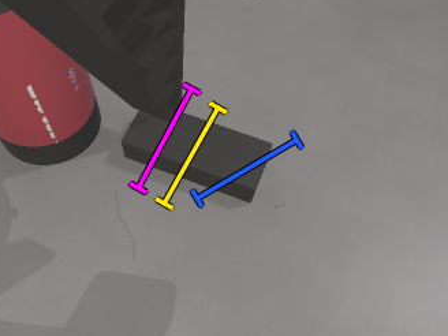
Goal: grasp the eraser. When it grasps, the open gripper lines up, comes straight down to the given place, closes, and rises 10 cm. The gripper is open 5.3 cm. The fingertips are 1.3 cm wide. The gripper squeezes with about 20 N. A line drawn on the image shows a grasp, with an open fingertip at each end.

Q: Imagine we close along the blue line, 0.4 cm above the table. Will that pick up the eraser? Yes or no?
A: Yes
